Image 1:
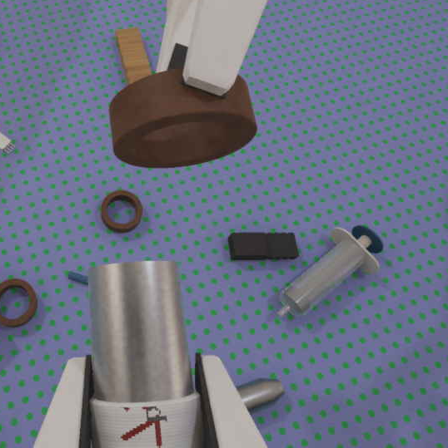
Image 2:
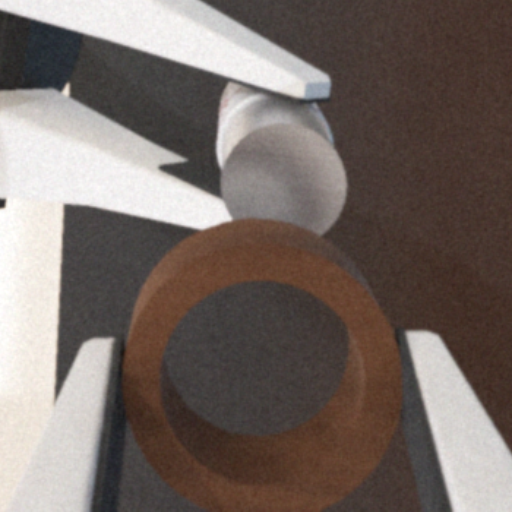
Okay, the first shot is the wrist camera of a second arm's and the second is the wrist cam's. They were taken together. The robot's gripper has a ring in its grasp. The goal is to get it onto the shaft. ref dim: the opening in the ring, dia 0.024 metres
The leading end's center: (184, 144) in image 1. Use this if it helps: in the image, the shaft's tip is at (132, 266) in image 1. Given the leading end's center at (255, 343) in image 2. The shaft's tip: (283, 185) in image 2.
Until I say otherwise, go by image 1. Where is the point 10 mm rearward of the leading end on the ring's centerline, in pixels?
(177, 105)
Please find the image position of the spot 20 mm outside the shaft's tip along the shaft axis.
(125, 179)
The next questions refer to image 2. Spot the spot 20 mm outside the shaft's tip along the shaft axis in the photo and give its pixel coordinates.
(292, 224)
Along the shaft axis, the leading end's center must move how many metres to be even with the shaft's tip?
0.0263 m
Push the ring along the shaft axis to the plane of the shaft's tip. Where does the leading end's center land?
(251, 268)
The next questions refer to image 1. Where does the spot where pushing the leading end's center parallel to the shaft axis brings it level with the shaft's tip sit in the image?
(199, 260)
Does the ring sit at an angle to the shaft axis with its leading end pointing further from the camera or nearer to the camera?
Nearer
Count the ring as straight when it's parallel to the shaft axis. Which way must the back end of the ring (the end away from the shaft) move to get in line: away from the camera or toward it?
Toward it
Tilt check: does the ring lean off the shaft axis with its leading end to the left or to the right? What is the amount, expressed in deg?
Right, 2 degrees
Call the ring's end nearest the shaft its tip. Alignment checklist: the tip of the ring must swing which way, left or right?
left
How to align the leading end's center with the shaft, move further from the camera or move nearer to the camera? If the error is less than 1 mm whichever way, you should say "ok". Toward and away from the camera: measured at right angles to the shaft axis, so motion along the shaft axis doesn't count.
Further
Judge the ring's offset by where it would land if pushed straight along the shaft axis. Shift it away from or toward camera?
Away
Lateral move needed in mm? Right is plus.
-14.3 mm
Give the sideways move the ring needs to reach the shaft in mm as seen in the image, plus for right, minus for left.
-14.3 mm
